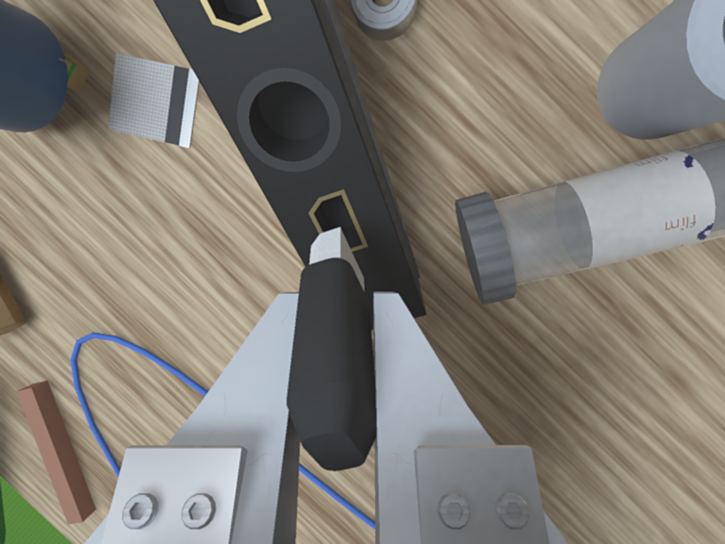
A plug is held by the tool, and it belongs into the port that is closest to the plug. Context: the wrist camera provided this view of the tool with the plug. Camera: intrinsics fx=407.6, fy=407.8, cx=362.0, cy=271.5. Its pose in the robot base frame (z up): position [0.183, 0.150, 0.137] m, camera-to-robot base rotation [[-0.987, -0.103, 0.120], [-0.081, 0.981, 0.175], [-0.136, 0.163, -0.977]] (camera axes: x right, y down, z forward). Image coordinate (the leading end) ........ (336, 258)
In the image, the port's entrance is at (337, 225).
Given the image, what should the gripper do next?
It's lined up and straight, so push it straight in.

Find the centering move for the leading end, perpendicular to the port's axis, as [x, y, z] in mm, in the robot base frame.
[-0.1, -0.2, 0.1]

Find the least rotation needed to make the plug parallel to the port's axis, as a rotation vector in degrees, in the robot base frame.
[0, 0, 0]

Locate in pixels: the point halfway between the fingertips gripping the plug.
(339, 296)

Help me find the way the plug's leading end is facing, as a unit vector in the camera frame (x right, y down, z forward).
[-0.04, -0.63, 0.77]

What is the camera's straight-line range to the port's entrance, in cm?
11.2 cm

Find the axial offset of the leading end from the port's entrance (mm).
14.4

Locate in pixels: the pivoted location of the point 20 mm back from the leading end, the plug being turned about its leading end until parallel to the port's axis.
(335, 316)

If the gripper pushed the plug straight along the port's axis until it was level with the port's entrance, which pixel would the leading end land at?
(336, 226)

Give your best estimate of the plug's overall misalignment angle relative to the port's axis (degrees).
0
